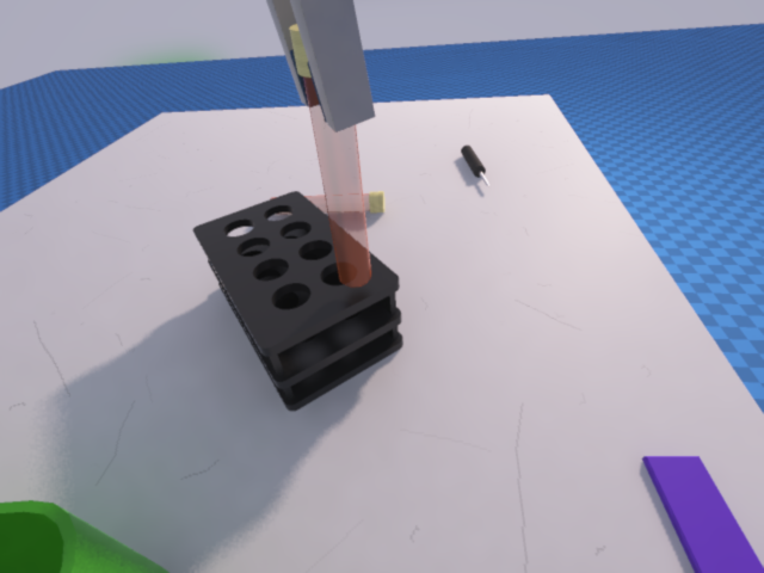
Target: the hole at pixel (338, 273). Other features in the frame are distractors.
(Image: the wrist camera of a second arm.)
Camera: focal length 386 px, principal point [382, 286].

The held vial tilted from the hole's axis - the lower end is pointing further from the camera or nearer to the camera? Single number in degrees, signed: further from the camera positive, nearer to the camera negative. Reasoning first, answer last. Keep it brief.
If it were straight, the held vial would be seen about 51° from end-on
It's seen about 49° from end-on
Its rear end leans 51 - 49 = 2° nearer to the camera, so its lower end points further from the camera
So: +2
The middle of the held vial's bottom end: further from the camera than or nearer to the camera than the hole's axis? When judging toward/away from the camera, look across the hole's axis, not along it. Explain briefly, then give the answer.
Lower end at [355, 277], hole at [338, 273]
Gap along the axis ≈ 6.4 mm
Pushed straight in, it lands at [357, 289]
Its miss has a component of 18.7 px nearer to the camera
Scale that way ≈ 1.5 px/mm
Offset = 18.7 / 1.5 = 12.5 mm
So: Nearer
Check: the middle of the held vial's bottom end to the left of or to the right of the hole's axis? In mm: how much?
Right, 6.7 mm
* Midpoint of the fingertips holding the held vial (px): [335, 108]
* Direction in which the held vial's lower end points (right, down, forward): [0.06, 0.73, 0.68]
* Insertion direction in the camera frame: [0.08, 0.75, 0.66]
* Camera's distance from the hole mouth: 17.0 cm
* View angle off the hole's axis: 52°
